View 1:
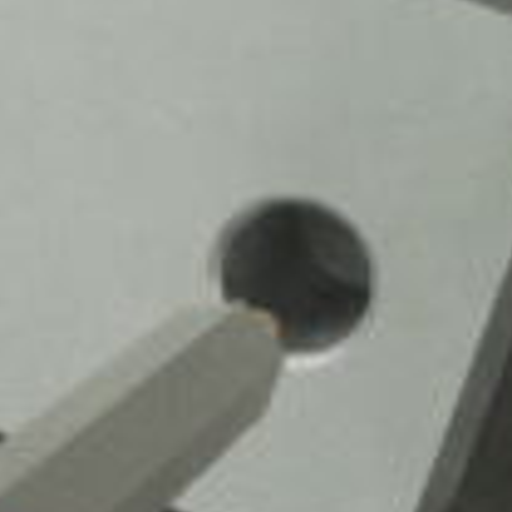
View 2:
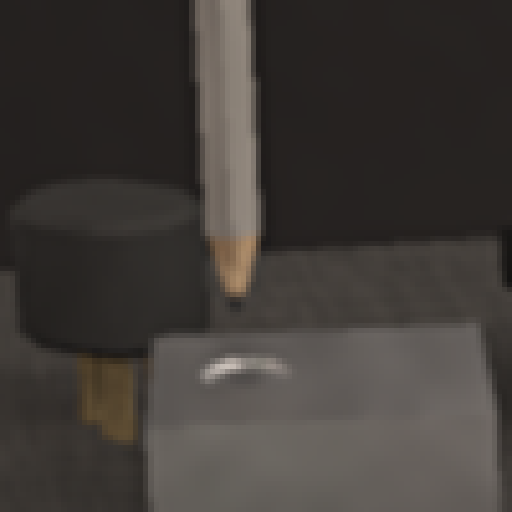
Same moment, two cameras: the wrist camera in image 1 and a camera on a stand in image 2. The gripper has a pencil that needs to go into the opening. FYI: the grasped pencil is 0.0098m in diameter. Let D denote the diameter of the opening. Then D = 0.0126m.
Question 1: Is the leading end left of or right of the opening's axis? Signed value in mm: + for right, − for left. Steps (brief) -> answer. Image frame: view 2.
Leading end at (236, 312), opening at (246, 372)
Gap along the axis ≈ 10.1 mm
Pushed straight in, it lands at (239, 372)
Its miss has a component of 7.0 px left
Scale that way ≈ 6.18 px/mm
Offset = 7.0 / 6.18 = 1.1 mm
Answer: -1.1
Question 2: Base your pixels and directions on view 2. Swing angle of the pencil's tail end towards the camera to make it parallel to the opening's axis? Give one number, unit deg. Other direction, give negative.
0
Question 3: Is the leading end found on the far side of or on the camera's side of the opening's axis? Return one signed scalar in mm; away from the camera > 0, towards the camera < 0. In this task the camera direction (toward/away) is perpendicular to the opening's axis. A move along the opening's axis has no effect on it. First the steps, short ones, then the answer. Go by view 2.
View 2: leading end at (236, 312), opening at (246, 372)
View 1: leading end at (271, 320), opening at (291, 282)
Let g be the gap along the axis, d the offset away from view 2's camera, and s the offset to the right in view 2
s ≈ -1.1 mm
In view 2 it looks 9.7 mm out along the axis: 0.95 g + 0.3 d = 9.7
In view 1 it looks 3.1 mm out along the axis: 0.33 g + 0.82 d + 0.48 s = 3.1
Solving: g = 10.1 mm, d = 0.4 mm
Answer: +0.4
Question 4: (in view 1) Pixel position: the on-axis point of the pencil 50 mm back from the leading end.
(60, 498)
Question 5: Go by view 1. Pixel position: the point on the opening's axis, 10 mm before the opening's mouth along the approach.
(259, 309)
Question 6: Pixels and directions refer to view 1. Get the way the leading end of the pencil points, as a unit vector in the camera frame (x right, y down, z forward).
[0.42, -0.18, 0.89]
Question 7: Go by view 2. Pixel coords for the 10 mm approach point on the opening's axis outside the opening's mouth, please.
(243, 313)
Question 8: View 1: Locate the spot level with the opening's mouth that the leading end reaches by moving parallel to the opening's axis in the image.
(303, 292)
